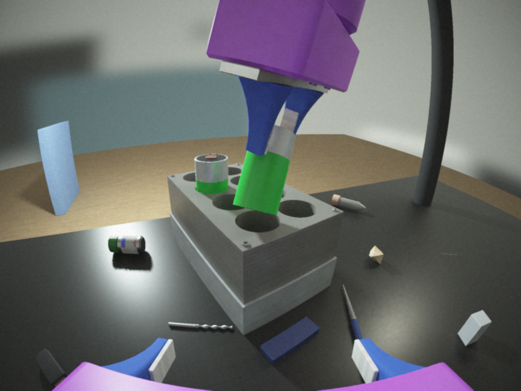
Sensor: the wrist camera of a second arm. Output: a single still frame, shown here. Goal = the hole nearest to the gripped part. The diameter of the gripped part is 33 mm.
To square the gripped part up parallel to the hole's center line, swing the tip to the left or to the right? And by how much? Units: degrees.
right, 13°
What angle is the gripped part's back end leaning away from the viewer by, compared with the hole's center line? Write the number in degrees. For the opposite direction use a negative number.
27
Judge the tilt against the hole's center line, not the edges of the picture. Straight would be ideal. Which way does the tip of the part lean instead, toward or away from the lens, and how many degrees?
Toward the lens, 27°
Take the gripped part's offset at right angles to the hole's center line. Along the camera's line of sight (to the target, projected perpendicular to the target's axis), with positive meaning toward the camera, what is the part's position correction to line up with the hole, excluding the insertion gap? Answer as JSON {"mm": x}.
{"mm": -4.5}
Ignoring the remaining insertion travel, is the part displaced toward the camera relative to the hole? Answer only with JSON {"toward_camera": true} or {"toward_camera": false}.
{"toward_camera": true}
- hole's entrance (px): (257, 220)
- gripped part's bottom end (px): (254, 210)
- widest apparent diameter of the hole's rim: 46 px
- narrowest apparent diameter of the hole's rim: 22 px
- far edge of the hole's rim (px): (258, 210)
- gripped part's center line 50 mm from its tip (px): (271, 145)
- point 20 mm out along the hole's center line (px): (258, 196)
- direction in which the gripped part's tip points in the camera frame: [-0.25, 0.97, -0.06]
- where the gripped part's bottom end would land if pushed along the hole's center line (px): (254, 223)
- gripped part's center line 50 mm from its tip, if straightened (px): (256, 142)
